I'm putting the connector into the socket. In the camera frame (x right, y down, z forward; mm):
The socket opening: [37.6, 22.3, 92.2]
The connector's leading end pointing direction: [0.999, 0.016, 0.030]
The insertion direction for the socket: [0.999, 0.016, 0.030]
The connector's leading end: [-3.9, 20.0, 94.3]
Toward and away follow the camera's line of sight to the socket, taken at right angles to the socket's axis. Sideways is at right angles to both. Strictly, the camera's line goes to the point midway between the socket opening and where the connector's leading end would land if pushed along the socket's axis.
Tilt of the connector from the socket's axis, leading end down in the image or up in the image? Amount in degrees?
0°
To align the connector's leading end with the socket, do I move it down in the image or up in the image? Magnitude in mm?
Down, 2.3 mm
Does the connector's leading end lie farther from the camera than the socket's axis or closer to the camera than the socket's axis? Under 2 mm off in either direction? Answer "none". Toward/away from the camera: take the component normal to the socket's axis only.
Farther
